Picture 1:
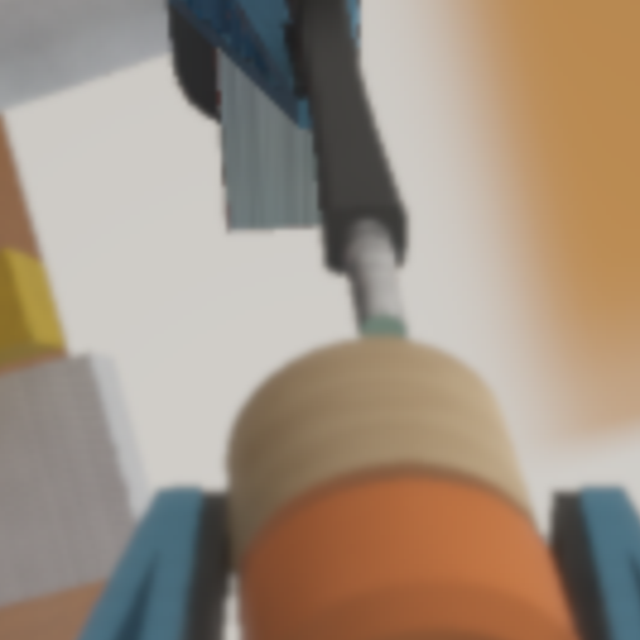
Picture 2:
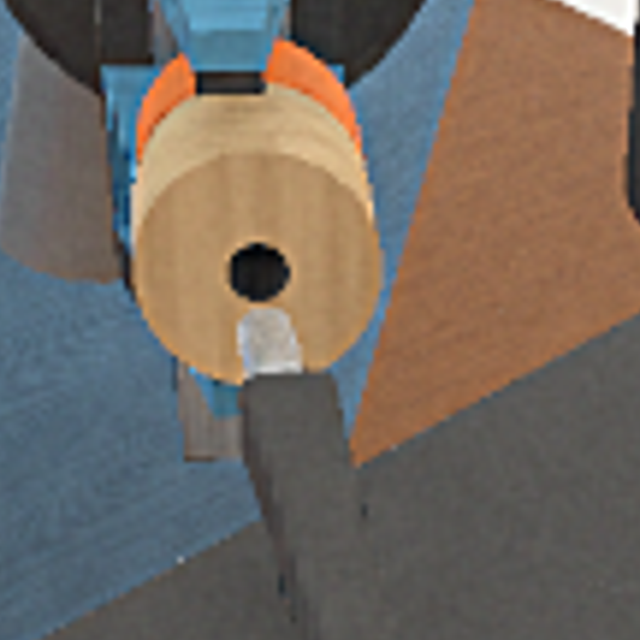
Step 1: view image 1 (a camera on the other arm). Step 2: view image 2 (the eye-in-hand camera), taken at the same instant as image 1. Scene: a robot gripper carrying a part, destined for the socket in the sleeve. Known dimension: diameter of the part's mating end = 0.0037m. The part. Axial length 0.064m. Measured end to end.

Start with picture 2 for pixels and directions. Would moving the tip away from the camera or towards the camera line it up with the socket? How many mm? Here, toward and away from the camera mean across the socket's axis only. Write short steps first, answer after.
Picture 2: tip at (264, 331), socket at (258, 273)
Picture 1: tip at (383, 333), socket at (367, 458)
Let g be the gap along the axis, d the offset away from picture 2's camera, and s the offset to the right in picture 2
s ≈ 0.1 mm
In picture 2 it looks 3.7 mm out along the axis: 0.43 g + 0.9 d = 3.7
In picture 1 it looks 8.4 mm out along the axis: 0.6 g + 0.15 d + 0.78 s = 8.4
Solving: g = 14.6 mm, d = -2.9 mm
=> away, 2.9 mm

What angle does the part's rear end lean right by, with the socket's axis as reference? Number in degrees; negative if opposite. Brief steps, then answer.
Tip at (264, 331)
30 mm back along its center line: (335, 589)
If it were straight, that would be at (286, 593)
The difference has a component of 49.7 px right
At about 18.43 px/mm, that's 49.7 / 18.43 = 2.7 mm
Its rear end leans asin(2.7 / 30) = 5° that way, so its tip points left
=> 5

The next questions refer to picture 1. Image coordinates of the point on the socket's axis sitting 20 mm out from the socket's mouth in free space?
(335, 296)

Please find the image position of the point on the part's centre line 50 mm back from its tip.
(318, 6)

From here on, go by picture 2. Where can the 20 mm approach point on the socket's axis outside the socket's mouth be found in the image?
(269, 412)

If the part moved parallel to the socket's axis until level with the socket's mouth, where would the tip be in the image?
(256, 235)

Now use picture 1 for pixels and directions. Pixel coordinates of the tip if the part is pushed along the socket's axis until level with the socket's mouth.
(411, 455)
